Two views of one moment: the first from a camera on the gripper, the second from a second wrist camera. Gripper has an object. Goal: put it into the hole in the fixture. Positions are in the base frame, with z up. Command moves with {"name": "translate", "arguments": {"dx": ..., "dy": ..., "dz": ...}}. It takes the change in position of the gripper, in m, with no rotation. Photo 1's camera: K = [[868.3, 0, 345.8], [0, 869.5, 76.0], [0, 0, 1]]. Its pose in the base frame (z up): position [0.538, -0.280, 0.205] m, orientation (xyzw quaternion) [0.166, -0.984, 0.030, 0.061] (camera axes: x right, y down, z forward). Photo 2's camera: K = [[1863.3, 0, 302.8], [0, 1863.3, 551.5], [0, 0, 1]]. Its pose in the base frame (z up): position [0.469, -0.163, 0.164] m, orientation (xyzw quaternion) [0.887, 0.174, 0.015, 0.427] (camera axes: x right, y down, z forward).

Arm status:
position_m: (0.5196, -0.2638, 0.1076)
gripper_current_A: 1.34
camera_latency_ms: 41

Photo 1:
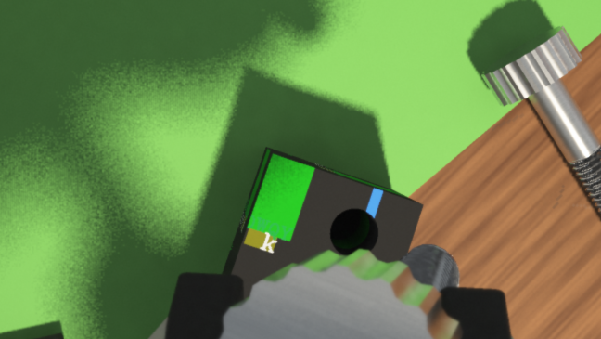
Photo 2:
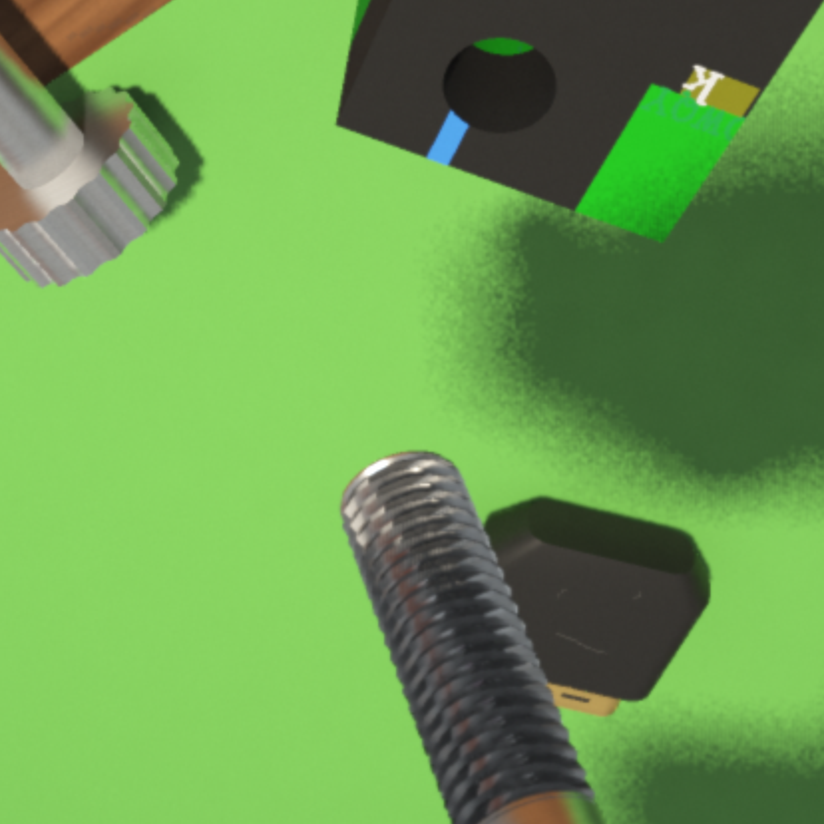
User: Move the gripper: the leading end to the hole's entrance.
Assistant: {"name": "translate", "arguments": {"dx": 0.0045, "dy": 0.0020, "dz": -0.0514}}

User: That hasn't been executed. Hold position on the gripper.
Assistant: {"name": "translate", "arguments": {"dx": 0.0000, "dy": 0.0000, "dz": 0.0000}}
